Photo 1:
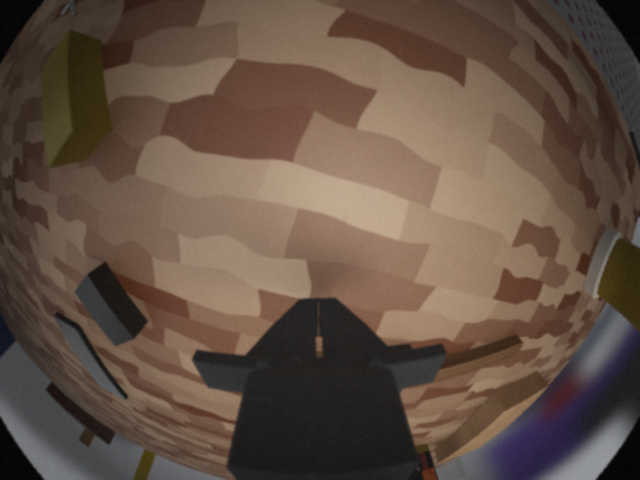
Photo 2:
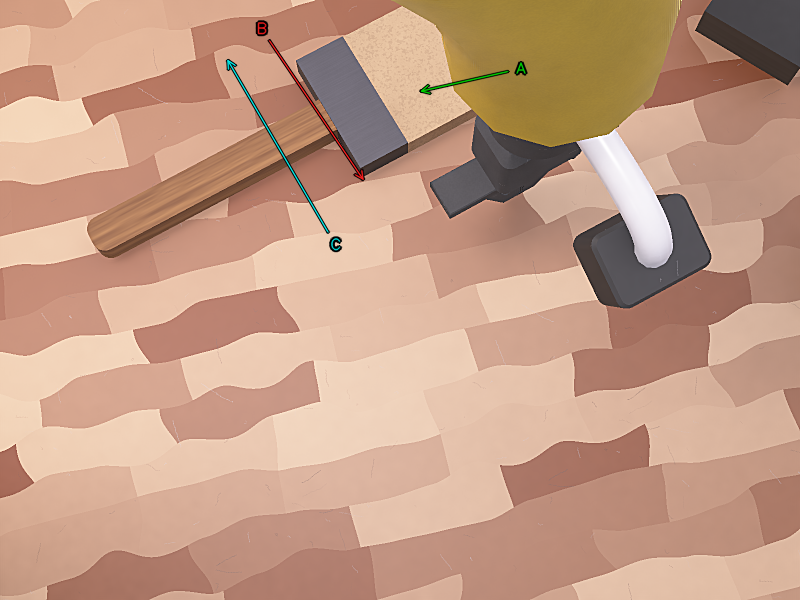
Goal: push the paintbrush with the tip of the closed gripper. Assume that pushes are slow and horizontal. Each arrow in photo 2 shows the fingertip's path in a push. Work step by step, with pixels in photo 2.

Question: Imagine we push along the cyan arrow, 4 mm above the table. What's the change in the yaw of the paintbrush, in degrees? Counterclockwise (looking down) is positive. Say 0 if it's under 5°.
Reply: Center of mass: (328, 119)
Path: (328, 232) to (227, 60)
Looking along the push, its line passes 28 mm left of the center of mass.
Pushing on the left turns it clockwise.
Answer: -41
